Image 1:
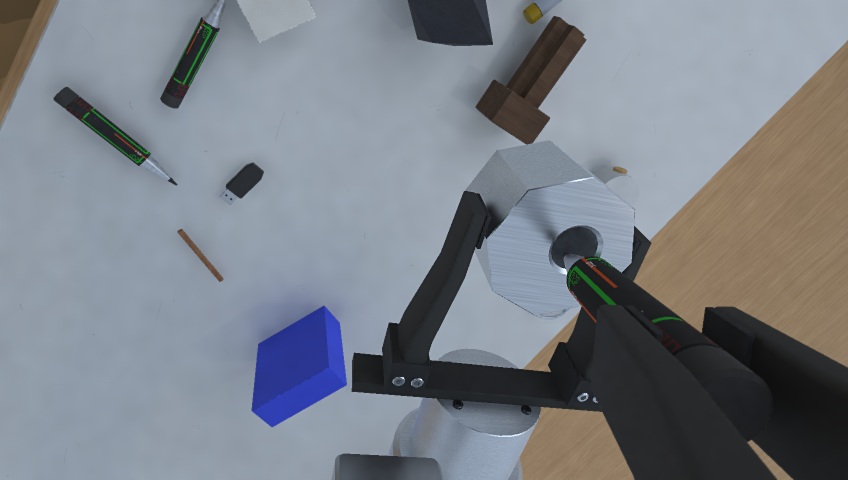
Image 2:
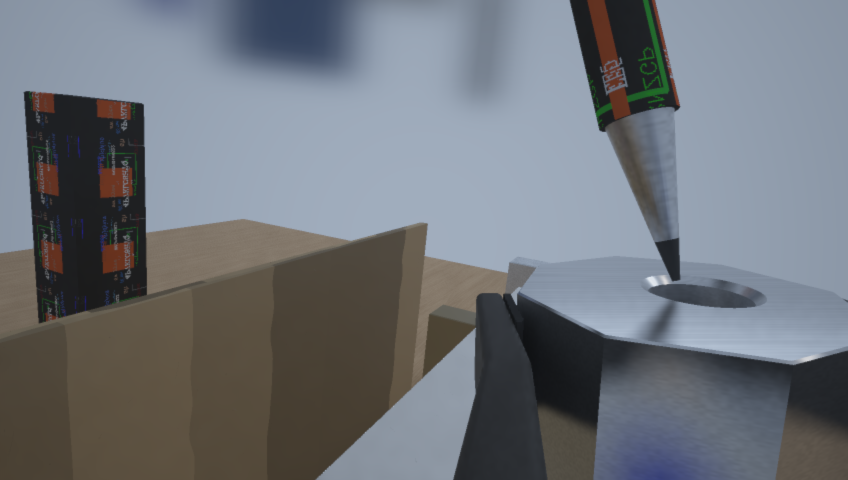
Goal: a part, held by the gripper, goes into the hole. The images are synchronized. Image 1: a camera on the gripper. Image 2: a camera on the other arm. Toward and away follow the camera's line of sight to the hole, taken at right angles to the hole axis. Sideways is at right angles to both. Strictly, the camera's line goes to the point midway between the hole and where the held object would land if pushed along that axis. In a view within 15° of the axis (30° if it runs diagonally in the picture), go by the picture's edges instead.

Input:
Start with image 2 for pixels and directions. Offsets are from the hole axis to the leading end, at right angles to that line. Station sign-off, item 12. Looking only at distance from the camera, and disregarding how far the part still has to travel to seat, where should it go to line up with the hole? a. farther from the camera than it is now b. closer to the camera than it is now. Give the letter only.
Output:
a
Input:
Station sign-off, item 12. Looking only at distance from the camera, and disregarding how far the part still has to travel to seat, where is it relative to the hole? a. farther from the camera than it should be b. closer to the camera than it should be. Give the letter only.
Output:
b
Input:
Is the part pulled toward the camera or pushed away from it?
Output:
pulled
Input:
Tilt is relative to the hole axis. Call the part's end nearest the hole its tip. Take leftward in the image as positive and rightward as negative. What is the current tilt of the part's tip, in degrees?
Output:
-17°
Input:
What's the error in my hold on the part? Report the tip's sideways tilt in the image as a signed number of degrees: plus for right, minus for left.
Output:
17°
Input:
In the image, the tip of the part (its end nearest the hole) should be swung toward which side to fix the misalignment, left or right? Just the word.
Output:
left
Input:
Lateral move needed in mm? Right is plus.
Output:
4.2 mm
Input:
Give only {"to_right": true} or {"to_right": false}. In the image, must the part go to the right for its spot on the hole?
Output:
{"to_right": true}
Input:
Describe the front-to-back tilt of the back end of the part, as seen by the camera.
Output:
Leaning away from the camera
